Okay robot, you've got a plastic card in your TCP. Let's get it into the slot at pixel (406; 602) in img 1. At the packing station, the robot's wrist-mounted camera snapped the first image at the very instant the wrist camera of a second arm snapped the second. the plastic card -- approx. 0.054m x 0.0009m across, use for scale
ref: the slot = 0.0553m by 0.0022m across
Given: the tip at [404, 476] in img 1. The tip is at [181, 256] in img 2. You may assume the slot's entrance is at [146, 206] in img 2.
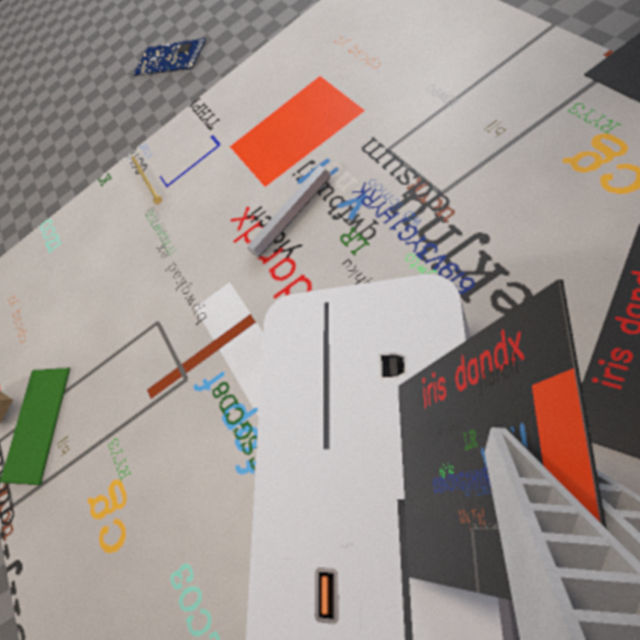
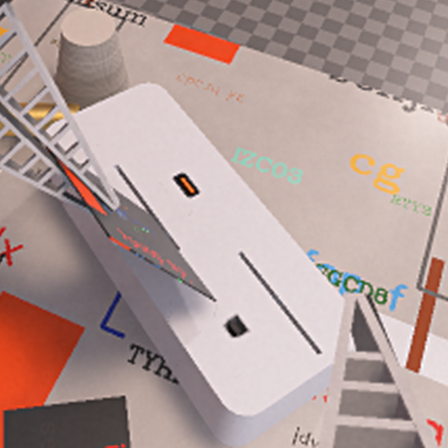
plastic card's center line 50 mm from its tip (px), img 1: [483, 457]
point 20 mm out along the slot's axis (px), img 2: [146, 181]
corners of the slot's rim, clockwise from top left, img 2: [114, 166], [118, 164], [180, 249], [176, 251]
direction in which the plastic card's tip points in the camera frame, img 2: [0.46, 0.42, 0.78]
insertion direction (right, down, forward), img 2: [-0.03, 0.62, 0.78]
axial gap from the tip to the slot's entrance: 5.1 mm
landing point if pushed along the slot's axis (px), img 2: [181, 262]
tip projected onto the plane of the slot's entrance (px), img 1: [407, 480]

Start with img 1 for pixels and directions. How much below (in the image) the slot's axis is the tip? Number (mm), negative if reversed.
-32.4

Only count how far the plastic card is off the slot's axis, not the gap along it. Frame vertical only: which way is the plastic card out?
Toward the top

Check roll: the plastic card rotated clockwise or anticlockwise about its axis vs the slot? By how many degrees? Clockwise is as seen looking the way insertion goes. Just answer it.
0°

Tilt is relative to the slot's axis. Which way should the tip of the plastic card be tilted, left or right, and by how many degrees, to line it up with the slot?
Right, 28 degrees

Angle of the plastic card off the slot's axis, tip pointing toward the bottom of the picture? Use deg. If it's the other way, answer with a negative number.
-11

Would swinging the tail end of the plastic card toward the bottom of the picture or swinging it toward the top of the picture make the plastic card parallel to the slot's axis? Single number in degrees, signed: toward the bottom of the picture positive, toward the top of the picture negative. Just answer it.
-11

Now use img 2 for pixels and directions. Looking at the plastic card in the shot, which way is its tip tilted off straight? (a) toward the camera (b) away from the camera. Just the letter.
b

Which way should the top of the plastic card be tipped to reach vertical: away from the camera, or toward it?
away

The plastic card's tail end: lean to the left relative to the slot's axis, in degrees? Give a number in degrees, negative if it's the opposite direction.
28

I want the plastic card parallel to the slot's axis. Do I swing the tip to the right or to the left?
left
